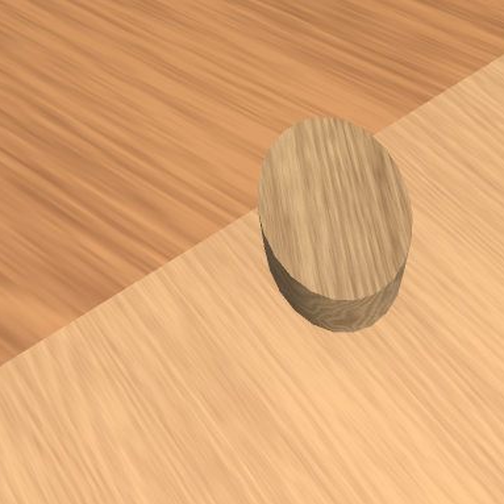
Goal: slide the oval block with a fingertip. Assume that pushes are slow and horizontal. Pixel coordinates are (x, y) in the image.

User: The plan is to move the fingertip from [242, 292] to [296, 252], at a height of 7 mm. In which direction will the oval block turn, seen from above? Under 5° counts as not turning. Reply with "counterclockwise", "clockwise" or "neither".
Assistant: neither
